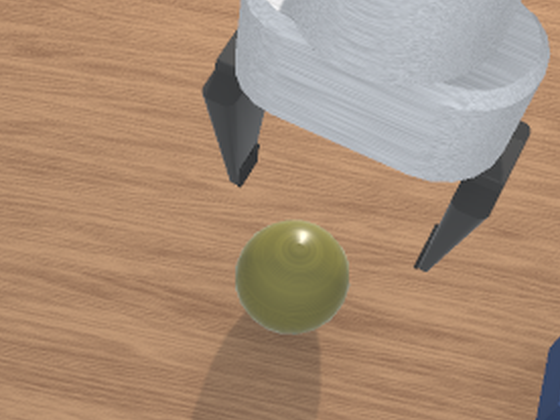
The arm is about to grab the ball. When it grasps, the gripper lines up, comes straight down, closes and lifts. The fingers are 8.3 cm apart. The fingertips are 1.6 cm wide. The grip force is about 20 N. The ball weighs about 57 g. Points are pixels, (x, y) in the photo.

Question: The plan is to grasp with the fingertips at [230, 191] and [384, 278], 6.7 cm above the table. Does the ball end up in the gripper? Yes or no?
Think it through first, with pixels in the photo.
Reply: Way in: clear.
Between the pads: nothing. They close 1.0 cm short of it.
Answer: No
